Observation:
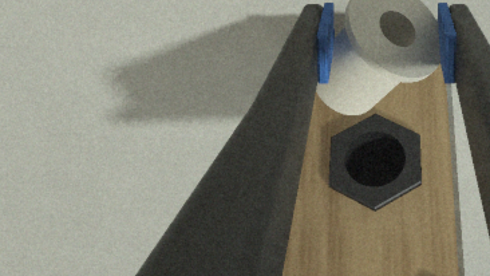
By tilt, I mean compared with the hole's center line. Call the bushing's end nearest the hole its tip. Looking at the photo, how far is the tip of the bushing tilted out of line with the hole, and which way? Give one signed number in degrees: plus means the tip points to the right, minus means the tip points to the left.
-33°

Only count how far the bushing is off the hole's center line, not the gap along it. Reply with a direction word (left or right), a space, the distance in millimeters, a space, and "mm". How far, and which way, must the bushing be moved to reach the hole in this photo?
right 4.2 mm

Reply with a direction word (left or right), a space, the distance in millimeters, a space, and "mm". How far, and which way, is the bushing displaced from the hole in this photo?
left 4.2 mm

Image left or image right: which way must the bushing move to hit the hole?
Image right

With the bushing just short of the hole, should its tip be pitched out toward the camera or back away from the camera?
Out toward the camera

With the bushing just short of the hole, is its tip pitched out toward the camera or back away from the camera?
Back away from the camera

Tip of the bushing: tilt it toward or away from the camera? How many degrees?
Toward, 8°

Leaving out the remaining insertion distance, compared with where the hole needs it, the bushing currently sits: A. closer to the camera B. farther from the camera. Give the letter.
A
